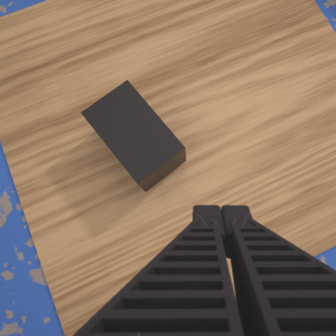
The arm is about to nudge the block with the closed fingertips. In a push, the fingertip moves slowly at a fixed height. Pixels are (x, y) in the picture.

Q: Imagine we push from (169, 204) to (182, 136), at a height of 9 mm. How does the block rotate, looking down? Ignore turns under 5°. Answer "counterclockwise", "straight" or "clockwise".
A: counterclockwise

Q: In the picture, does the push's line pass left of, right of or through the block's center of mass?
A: Right of it

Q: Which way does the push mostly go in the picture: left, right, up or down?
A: up
